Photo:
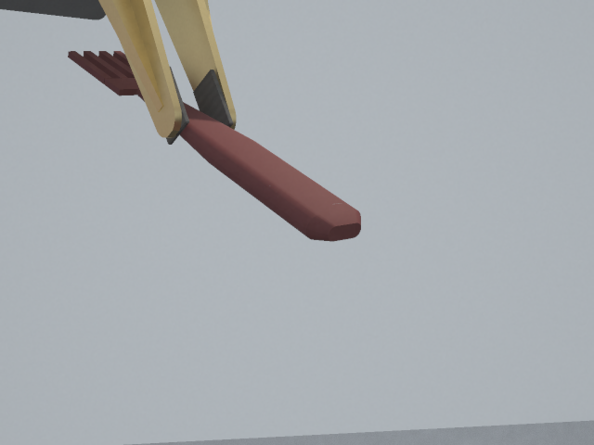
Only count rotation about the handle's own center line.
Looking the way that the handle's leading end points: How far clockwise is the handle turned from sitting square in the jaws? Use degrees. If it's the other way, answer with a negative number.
5

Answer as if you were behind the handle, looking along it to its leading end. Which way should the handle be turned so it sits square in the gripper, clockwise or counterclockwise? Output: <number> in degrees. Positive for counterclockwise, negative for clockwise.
5

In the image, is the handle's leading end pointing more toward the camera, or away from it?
Toward

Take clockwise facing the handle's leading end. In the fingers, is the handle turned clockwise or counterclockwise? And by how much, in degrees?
Counterclockwise, 5°

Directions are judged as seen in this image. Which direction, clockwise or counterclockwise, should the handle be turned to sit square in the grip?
Clockwise
